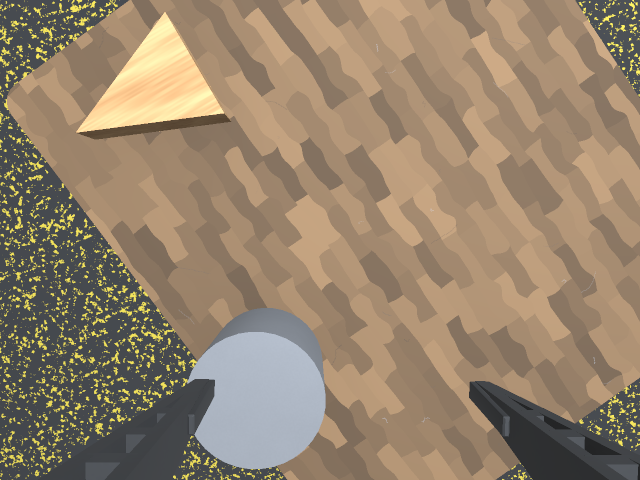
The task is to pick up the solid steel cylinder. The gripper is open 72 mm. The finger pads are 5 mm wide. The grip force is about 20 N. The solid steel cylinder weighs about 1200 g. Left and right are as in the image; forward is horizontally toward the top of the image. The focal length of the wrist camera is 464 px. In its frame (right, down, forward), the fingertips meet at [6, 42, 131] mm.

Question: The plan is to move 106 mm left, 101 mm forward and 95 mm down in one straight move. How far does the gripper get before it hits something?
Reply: All the way

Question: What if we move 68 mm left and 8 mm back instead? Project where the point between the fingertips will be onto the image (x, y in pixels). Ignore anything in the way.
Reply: [99, 418]

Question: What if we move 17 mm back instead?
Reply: [342, 445]

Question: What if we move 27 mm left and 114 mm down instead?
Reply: [275, 307]

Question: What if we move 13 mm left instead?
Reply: [297, 388]

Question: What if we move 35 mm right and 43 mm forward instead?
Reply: [468, 235]

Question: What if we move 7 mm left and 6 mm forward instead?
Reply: [317, 367]

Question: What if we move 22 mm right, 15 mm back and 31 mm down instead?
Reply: [400, 396]
